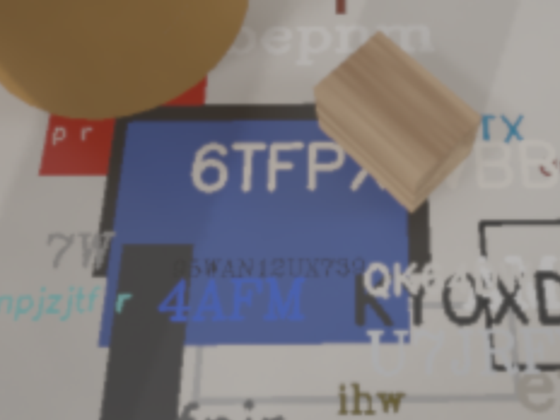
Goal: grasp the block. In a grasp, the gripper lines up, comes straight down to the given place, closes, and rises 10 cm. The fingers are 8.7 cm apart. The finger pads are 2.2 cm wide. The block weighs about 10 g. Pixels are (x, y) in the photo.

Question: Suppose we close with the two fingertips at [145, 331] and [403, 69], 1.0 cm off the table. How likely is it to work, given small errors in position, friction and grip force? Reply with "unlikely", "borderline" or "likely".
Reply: borderline
